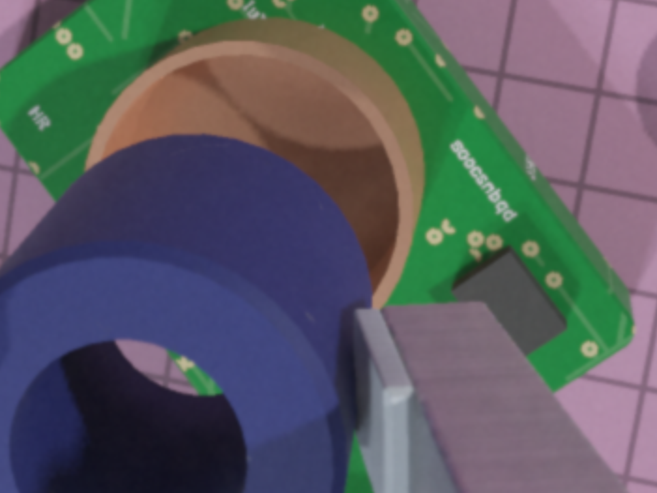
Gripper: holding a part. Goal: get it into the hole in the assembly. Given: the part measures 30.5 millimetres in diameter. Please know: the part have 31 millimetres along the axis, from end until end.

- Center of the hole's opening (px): (245, 206)
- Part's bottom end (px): (198, 302)
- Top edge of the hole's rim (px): (245, 54)
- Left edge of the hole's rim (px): (95, 199)
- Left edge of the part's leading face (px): (29, 295)
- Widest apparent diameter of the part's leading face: 348 px
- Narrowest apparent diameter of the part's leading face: 326 px
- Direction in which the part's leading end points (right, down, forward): [0.14, -0.15, 0.98]
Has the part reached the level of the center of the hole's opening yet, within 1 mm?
No
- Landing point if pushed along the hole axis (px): (245, 229)
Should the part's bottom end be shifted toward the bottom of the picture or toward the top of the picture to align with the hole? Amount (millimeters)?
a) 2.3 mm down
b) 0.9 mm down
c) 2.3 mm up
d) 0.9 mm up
c
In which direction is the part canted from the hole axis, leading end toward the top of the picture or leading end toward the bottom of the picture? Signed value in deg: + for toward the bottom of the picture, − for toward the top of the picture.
-1
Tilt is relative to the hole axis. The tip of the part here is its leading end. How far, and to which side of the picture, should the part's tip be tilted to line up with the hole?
2° to the right
